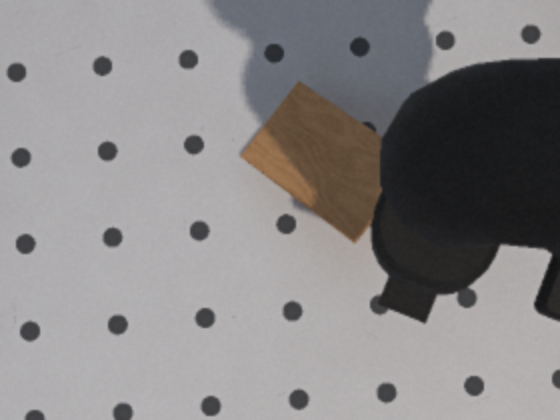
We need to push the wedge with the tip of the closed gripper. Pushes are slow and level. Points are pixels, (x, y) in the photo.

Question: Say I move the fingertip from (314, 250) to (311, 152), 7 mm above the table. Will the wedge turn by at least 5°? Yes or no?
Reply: Yes
